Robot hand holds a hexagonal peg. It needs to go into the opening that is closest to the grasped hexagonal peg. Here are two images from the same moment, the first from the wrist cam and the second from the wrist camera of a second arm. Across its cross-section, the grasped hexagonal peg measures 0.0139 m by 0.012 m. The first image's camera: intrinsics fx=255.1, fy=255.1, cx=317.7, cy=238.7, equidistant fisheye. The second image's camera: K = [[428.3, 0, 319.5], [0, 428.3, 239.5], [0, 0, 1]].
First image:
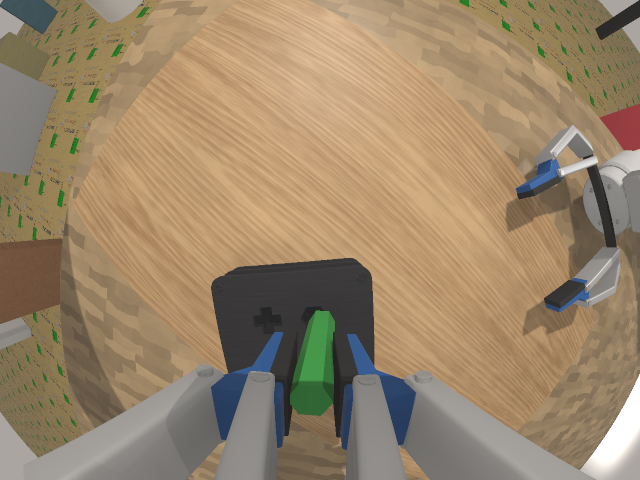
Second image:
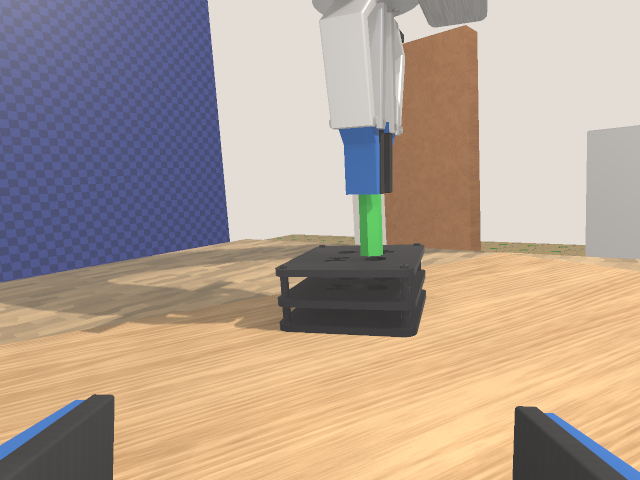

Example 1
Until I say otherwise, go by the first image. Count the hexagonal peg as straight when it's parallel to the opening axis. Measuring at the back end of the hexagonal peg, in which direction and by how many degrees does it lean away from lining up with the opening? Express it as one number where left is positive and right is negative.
+4°
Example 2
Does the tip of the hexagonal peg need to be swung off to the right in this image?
No.
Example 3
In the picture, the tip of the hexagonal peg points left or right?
right
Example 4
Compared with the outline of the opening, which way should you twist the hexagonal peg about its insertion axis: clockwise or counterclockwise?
Twist it counterclockwise.
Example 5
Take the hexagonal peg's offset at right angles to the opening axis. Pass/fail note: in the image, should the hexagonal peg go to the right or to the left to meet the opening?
To the left
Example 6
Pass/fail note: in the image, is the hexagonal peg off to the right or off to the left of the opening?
Off to the right
